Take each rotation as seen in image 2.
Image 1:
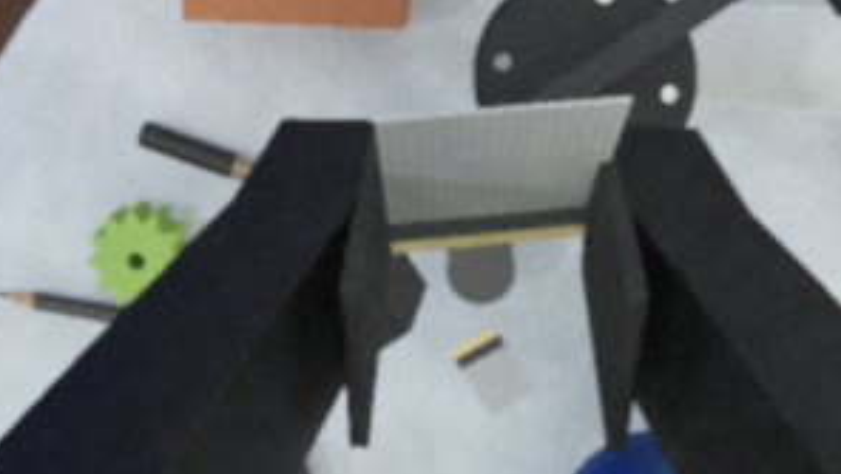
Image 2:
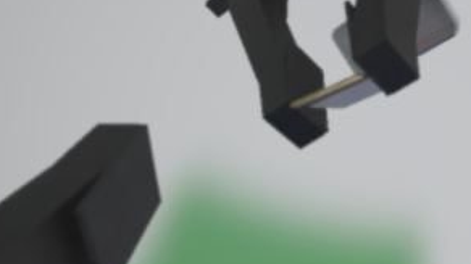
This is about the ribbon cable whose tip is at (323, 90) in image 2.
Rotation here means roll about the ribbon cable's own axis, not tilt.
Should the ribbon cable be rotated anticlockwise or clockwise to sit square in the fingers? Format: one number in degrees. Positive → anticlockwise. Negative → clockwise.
+7
